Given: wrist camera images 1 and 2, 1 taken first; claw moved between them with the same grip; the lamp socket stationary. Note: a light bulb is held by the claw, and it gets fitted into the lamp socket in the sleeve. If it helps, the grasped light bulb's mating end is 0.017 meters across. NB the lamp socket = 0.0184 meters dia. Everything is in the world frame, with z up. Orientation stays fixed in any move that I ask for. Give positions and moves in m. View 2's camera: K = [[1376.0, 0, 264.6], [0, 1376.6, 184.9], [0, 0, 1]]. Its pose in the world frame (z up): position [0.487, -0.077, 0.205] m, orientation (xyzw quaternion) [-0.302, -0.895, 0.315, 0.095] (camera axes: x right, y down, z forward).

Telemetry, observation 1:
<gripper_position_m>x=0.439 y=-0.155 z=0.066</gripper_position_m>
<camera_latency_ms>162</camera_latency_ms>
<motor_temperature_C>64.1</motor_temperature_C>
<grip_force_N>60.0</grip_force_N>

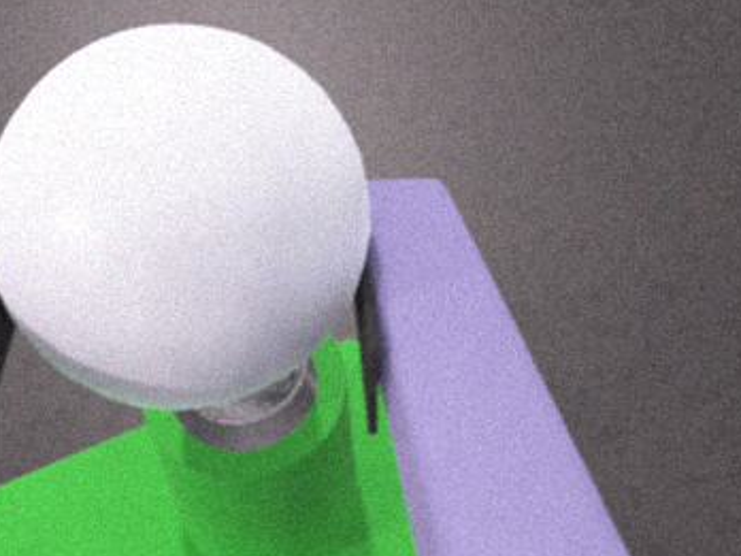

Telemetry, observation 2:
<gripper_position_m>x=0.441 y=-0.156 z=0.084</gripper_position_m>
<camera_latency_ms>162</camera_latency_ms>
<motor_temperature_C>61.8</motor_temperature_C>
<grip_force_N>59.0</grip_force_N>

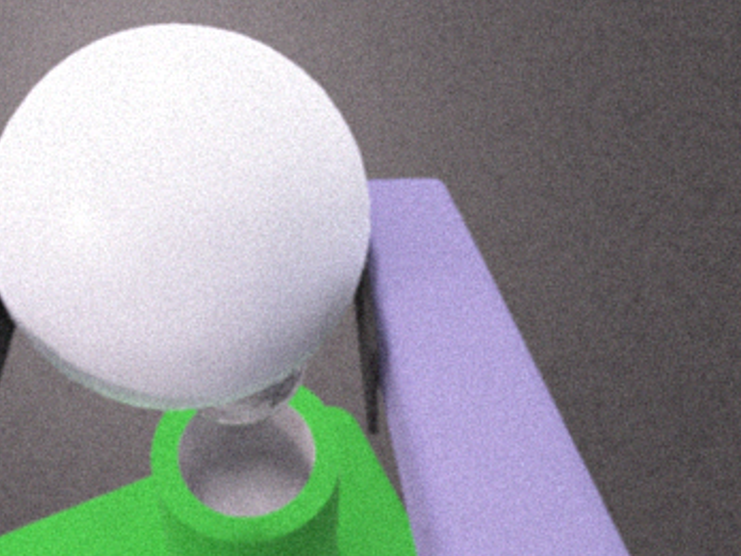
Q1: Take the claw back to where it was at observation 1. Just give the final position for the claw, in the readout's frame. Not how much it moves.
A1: x=0.439 y=-0.155 z=0.066
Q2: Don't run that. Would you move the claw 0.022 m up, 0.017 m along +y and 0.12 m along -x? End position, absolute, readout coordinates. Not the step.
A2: x=0.321 y=-0.139 z=0.106
